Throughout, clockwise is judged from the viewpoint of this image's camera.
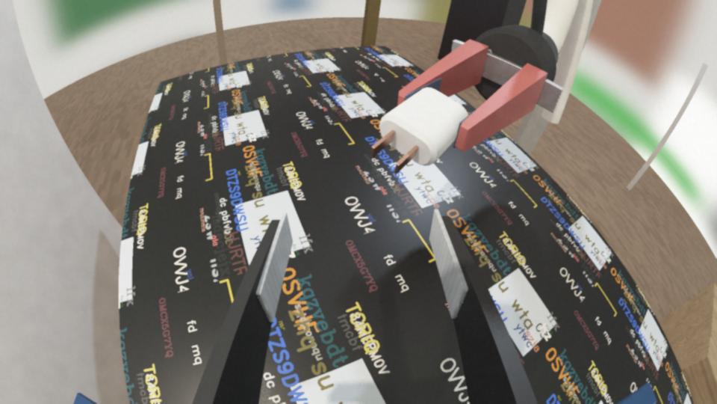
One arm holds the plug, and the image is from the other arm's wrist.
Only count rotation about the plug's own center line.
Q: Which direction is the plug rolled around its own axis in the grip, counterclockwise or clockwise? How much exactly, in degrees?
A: 9° clockwise
